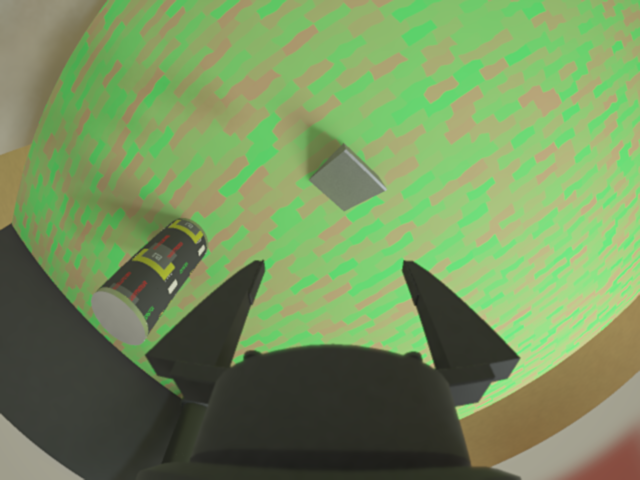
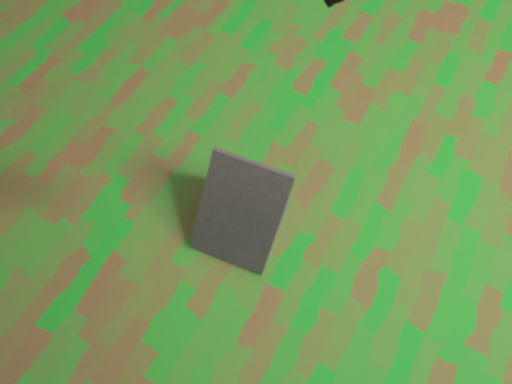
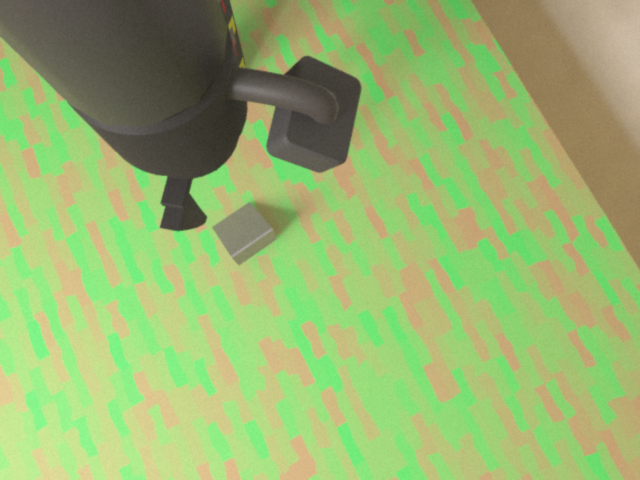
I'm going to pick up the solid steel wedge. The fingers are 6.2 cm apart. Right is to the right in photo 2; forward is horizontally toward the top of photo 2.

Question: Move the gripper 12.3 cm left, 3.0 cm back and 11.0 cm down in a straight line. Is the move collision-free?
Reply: Yes.
